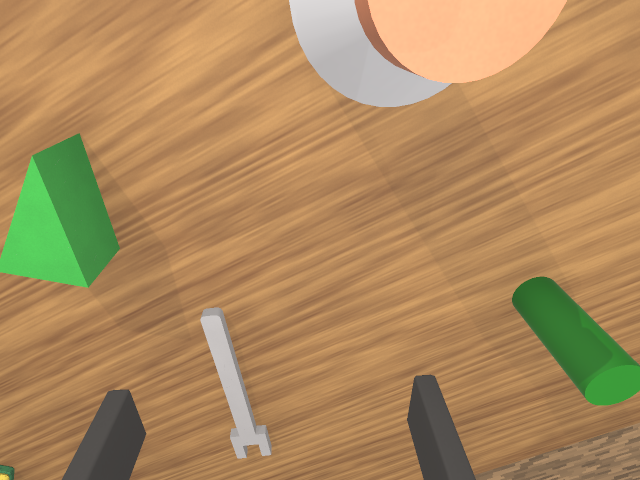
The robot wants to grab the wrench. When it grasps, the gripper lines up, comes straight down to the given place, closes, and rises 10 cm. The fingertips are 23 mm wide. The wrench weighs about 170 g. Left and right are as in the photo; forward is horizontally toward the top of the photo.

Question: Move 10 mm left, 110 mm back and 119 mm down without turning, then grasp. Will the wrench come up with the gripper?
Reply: No
